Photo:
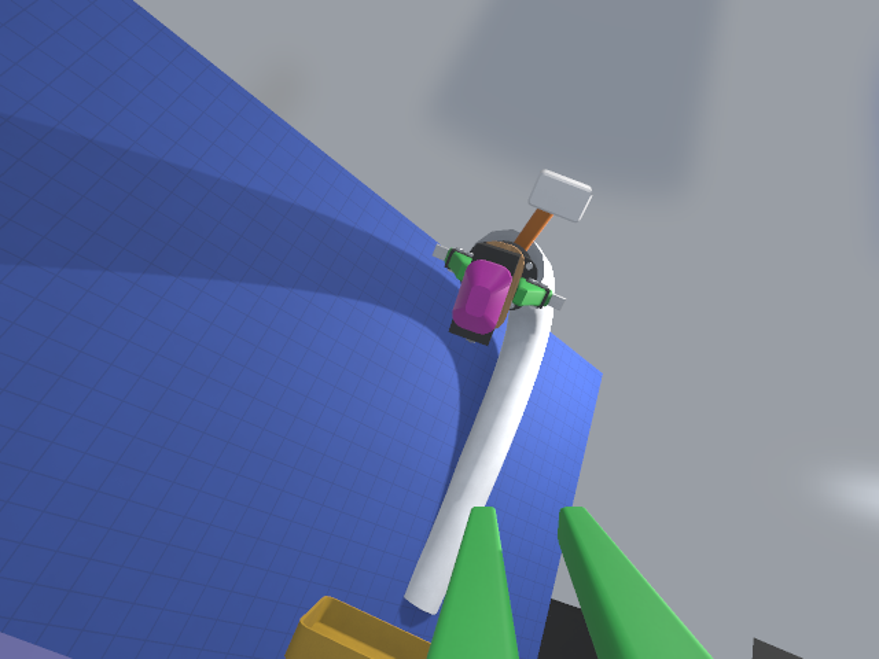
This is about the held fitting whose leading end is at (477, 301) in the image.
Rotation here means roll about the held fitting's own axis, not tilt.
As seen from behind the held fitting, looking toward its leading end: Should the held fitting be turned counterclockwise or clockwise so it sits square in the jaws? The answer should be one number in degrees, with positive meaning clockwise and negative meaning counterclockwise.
-5
